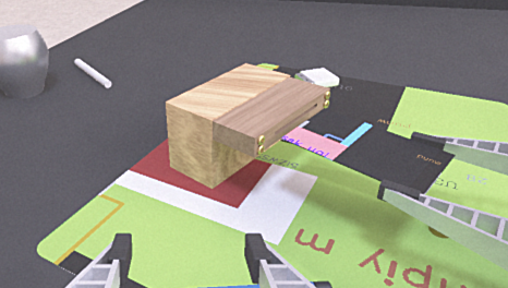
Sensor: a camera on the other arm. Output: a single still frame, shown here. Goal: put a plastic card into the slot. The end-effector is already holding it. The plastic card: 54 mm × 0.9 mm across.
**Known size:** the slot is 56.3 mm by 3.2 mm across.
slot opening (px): (297, 118)
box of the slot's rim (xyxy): [274, 103, 317, 136]
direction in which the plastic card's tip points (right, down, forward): [-0.71, -0.36, 0.61]
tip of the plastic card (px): (303, 122)
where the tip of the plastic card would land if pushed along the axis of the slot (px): (291, 118)
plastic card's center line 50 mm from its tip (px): (376, 150)
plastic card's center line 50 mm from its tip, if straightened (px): (377, 147)

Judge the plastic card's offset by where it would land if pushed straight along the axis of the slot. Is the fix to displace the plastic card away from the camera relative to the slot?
Yes

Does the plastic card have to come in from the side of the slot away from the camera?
No
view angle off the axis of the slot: 65 degrees

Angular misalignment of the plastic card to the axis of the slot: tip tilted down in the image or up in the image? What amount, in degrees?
up, 2 degrees

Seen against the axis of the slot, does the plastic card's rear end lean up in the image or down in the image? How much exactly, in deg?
down, 2 degrees
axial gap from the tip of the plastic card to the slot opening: 9.9 mm
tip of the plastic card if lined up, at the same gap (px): (309, 123)
